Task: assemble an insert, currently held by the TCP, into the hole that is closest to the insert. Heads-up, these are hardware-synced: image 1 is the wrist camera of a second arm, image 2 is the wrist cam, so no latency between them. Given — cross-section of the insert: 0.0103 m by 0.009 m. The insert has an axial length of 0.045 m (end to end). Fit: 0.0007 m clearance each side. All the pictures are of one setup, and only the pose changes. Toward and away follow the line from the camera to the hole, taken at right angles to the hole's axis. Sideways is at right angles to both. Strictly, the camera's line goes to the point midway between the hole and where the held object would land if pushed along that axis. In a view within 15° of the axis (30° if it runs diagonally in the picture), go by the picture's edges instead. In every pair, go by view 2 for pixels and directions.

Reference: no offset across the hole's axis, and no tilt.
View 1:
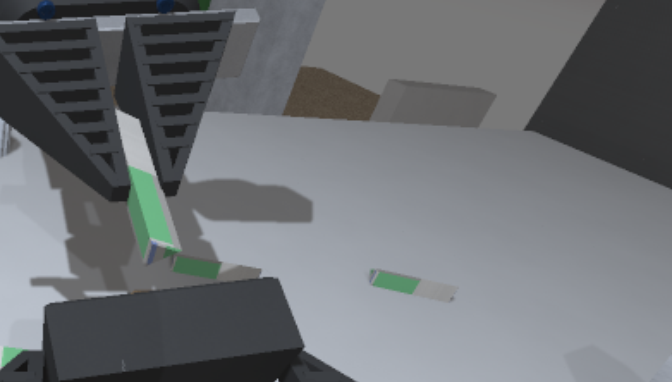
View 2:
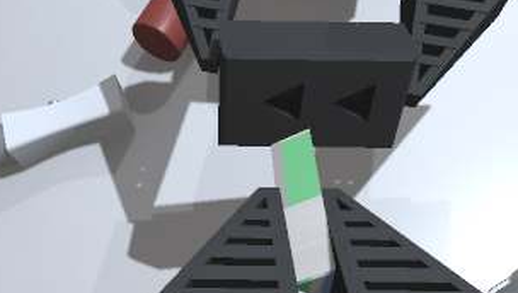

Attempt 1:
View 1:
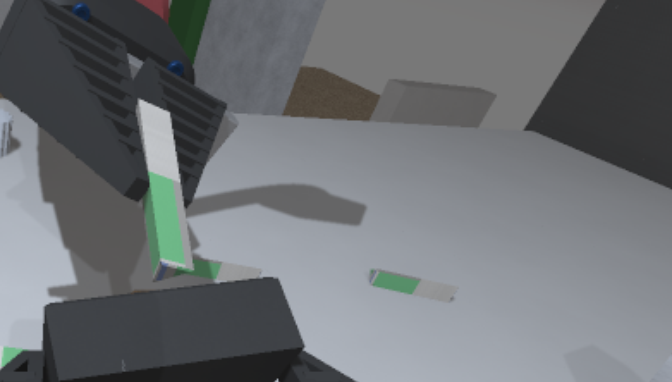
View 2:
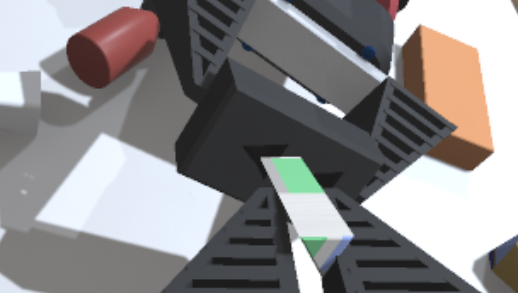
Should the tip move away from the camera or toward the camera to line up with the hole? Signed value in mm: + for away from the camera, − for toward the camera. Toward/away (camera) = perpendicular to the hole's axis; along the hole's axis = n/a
1.9
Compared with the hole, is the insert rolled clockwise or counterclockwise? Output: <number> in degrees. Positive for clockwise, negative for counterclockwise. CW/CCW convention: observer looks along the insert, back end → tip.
1.9
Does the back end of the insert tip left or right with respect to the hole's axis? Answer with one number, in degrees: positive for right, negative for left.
3.4
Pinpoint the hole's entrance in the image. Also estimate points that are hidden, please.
[265, 157]
